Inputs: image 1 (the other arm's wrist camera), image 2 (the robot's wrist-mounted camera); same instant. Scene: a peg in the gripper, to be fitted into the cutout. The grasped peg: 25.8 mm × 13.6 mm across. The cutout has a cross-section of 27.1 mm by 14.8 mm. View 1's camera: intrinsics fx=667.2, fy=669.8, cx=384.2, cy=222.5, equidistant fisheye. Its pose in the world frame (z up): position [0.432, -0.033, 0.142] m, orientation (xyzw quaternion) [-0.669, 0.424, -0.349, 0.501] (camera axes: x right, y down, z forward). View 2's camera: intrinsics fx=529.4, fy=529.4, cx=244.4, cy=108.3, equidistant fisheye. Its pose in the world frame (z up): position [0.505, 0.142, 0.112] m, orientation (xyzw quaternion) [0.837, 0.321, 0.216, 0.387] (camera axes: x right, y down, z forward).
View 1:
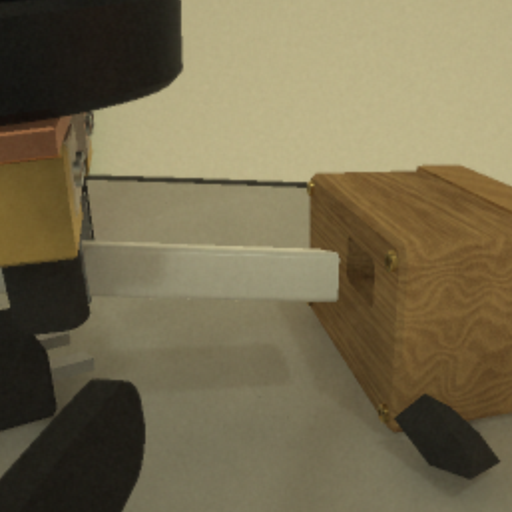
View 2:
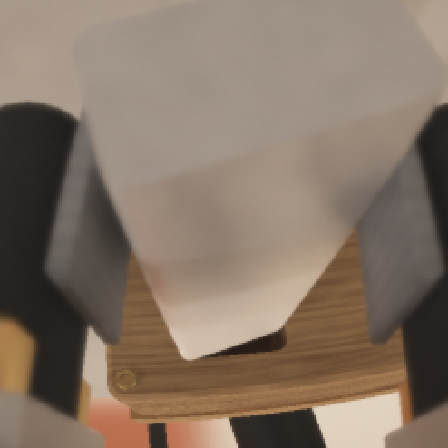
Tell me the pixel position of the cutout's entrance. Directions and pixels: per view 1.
(359, 270)
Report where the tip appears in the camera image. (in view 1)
(326, 274)
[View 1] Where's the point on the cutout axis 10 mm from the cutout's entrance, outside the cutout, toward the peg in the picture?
(327, 273)
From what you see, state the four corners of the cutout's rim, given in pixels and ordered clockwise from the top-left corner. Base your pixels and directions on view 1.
(347, 234), (374, 261), (372, 310), (346, 279)
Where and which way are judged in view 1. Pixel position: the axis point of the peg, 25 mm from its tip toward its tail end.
(241, 272)
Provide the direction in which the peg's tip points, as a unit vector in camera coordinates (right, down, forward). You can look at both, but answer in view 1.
[0.94, 0.04, 0.34]
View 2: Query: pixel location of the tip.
(225, 319)
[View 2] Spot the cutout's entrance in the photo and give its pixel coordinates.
(232, 328)
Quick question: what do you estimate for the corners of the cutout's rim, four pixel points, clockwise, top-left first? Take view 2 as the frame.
(178, 305), (280, 296), (288, 349), (182, 359)
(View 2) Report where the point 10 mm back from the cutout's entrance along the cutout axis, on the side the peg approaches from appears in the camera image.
(233, 318)
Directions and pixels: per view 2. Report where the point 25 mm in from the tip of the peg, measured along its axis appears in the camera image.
(229, 297)
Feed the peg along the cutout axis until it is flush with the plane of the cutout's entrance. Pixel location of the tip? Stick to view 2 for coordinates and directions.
(225, 330)
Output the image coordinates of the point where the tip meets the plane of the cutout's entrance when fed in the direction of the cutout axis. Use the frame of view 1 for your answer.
(361, 271)
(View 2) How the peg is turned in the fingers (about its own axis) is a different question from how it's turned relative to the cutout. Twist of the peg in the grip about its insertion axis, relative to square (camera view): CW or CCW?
CCW
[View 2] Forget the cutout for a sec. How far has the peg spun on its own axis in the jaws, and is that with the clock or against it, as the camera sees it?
20 degrees against the clock
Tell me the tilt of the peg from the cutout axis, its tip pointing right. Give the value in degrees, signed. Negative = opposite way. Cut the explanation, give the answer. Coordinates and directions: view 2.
-1
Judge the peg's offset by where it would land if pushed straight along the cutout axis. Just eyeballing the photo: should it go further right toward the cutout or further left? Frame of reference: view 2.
It should go further right.
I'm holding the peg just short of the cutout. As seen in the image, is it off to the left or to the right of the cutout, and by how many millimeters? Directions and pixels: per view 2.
To the left, 1.9 mm
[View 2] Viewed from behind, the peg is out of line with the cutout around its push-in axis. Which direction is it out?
Counterclockwise
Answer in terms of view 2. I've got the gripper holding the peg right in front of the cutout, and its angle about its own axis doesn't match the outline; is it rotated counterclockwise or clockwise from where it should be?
It's rotated 14° counterclockwise from where it should be.
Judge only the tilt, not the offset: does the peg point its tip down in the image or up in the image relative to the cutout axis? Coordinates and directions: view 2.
up
